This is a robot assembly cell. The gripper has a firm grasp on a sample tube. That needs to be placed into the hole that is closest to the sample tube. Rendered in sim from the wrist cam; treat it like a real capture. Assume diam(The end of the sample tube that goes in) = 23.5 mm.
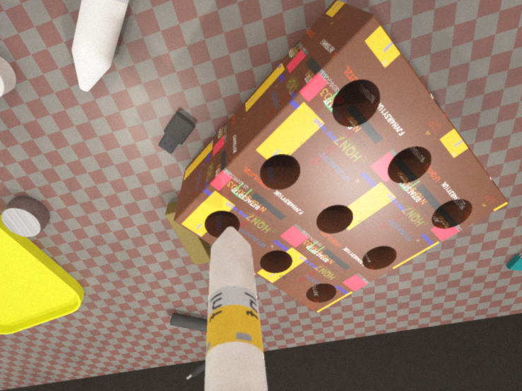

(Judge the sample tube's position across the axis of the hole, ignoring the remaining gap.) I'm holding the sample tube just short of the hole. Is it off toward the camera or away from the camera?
It's off toward the camera.
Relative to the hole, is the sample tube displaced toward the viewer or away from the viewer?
Toward the viewer
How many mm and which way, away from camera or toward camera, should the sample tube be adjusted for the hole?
7.8 mm away from the camera.
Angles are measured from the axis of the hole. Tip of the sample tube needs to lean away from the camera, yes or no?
No
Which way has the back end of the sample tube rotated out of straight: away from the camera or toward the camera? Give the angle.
Toward the camera, 3°
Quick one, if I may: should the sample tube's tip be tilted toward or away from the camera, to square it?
Toward
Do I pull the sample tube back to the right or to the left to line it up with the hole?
left
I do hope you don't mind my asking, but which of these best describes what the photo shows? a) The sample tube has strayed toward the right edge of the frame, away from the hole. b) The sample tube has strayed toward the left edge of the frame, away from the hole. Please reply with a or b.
a
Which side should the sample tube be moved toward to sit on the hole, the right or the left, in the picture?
left
